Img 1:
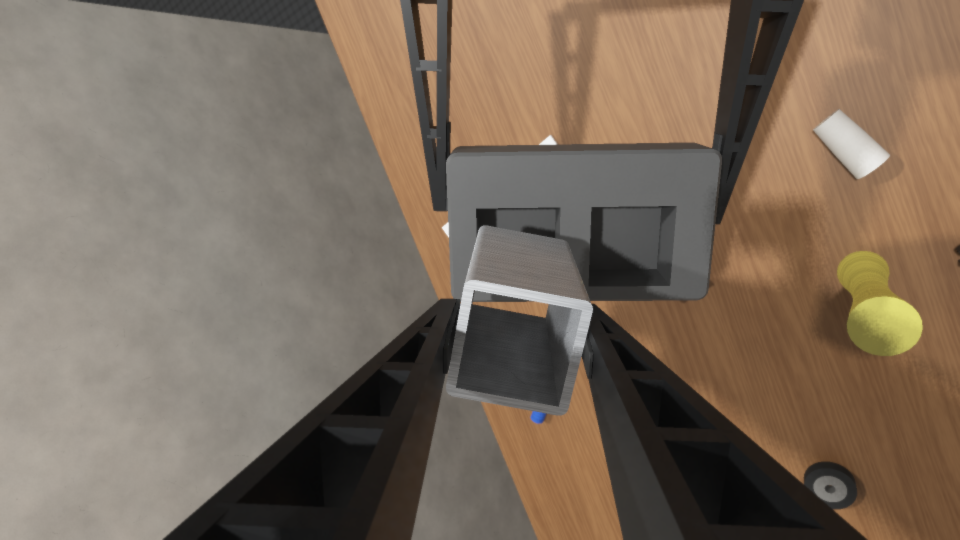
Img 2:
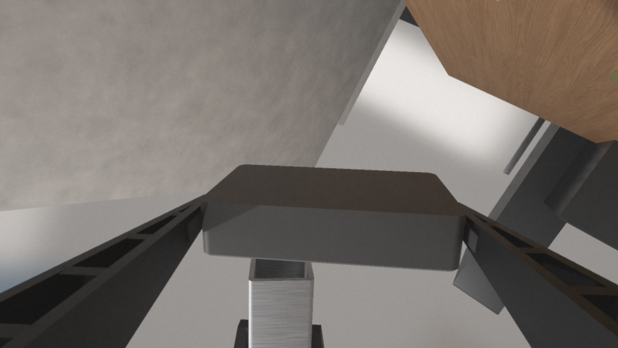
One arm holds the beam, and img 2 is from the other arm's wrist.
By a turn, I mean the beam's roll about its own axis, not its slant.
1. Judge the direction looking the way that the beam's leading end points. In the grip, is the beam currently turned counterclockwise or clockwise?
Clockwise
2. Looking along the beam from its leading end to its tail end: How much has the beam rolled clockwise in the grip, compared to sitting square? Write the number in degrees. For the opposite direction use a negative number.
-9
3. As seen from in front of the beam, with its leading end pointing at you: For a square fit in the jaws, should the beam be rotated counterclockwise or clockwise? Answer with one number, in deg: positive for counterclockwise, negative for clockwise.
-9
